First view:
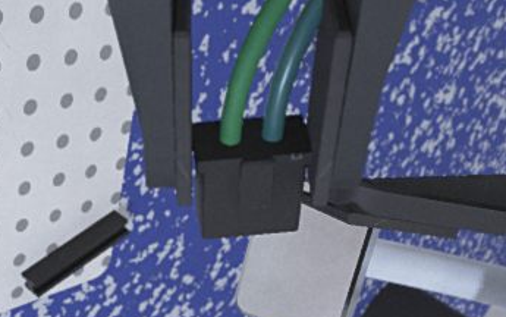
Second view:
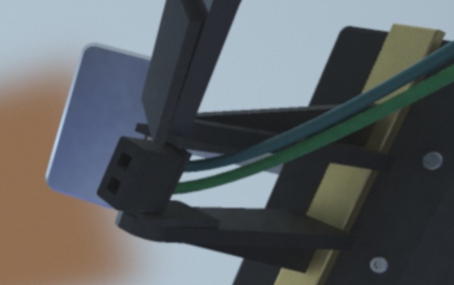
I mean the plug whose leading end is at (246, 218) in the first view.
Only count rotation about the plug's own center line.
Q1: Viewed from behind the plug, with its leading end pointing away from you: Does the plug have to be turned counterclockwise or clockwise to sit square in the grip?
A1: Clockwise
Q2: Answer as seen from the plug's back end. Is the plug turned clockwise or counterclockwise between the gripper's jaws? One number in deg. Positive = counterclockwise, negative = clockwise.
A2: 7
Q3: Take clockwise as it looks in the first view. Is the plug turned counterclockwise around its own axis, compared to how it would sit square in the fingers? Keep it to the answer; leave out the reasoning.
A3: Yes
